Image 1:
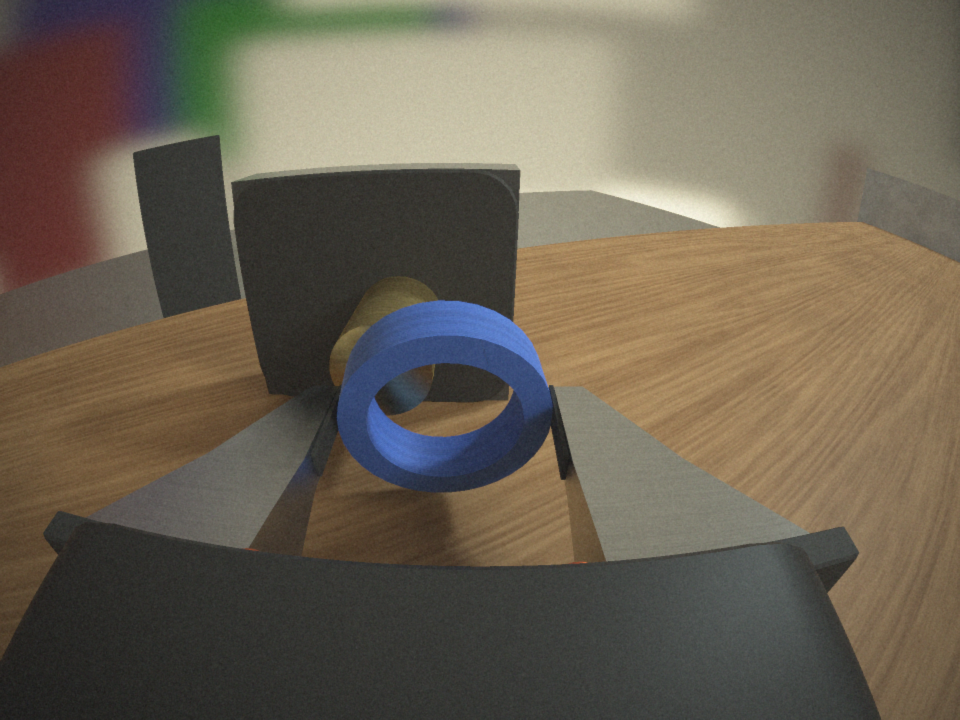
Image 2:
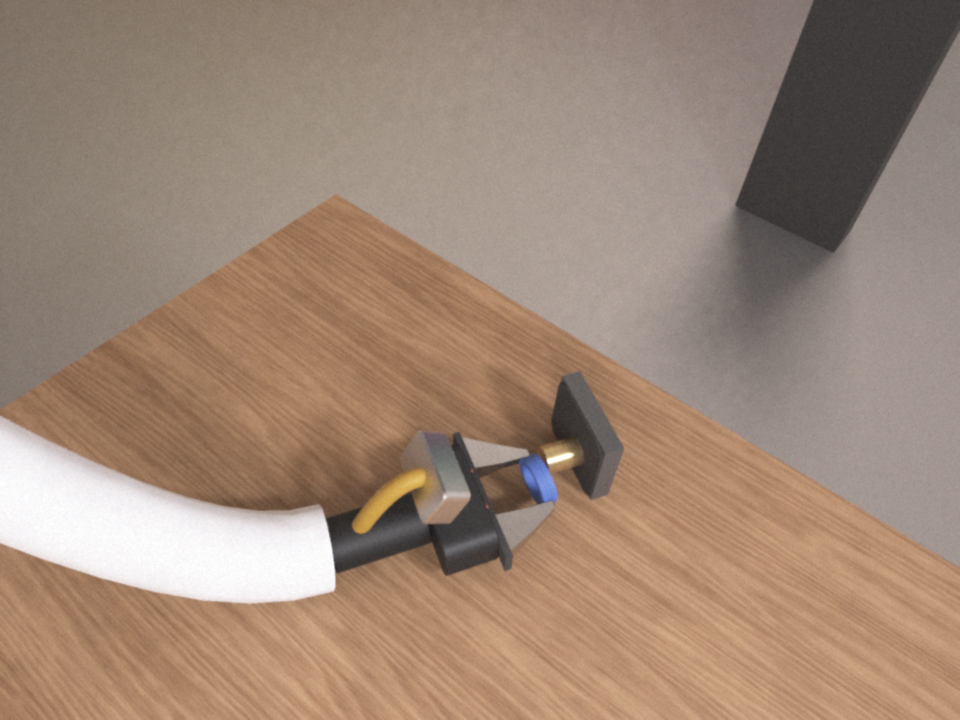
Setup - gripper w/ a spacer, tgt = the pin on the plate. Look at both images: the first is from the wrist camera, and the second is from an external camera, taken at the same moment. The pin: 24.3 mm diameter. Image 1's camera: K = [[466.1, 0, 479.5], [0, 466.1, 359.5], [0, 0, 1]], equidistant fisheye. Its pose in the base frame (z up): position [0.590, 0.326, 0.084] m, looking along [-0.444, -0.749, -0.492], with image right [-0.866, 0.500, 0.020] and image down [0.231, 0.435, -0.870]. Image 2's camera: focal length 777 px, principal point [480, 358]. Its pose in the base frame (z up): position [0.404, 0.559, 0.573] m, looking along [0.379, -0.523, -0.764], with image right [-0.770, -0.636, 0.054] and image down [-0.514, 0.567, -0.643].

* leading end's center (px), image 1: [443, 386]
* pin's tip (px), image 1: [380, 372]
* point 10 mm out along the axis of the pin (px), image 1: [371, 397]
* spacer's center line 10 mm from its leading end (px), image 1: [445, 418]
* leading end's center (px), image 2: [544, 477]
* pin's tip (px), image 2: [542, 460]
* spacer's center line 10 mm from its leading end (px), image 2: [533, 482]
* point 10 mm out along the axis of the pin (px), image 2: [531, 464]
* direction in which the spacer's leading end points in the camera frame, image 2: [0.90, -0.38, 0.23]
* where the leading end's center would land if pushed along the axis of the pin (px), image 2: [550, 475]
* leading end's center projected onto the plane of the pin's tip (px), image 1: [444, 375]
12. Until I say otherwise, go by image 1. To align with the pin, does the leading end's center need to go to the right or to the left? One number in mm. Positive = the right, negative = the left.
-14.4
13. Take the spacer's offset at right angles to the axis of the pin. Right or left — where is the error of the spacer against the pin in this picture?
Right
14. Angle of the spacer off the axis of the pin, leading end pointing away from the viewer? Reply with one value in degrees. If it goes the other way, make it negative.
-5.3
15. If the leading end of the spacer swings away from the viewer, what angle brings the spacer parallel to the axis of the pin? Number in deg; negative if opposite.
5.3
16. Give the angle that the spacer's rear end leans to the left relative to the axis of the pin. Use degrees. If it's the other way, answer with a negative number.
-7.1
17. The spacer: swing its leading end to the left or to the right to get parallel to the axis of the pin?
right
